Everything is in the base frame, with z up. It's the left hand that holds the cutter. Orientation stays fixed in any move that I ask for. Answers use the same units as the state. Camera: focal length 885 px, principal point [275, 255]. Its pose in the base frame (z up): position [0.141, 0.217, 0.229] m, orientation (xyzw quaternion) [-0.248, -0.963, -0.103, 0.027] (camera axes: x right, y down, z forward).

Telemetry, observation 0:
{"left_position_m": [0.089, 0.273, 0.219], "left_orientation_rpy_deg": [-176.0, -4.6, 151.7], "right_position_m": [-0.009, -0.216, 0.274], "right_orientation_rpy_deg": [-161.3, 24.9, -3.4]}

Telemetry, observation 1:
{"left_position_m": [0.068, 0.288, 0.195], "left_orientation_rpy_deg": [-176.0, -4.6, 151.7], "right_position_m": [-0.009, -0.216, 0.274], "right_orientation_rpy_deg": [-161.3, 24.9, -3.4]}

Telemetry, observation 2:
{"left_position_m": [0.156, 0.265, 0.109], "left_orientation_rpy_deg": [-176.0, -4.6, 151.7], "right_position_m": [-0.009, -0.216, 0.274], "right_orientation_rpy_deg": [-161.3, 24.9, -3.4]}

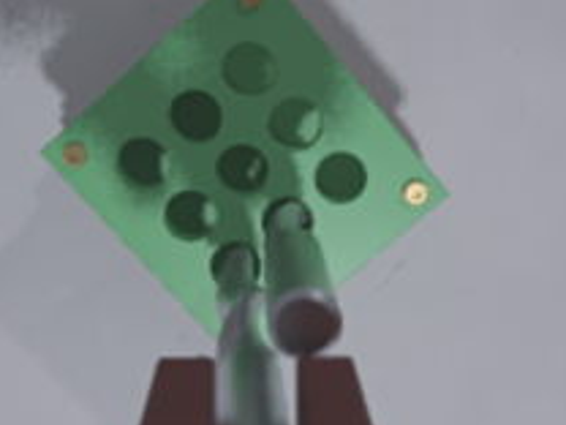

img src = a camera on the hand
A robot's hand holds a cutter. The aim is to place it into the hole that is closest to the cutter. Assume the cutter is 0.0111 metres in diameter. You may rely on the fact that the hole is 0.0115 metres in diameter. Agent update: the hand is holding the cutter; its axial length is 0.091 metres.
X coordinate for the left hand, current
0.156 m

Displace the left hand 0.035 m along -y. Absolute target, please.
[0.156, 0.230, 0.109]

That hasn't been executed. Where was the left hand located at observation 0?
[0.089, 0.273, 0.219]

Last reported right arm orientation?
[-161.3, 24.9, -3.4]
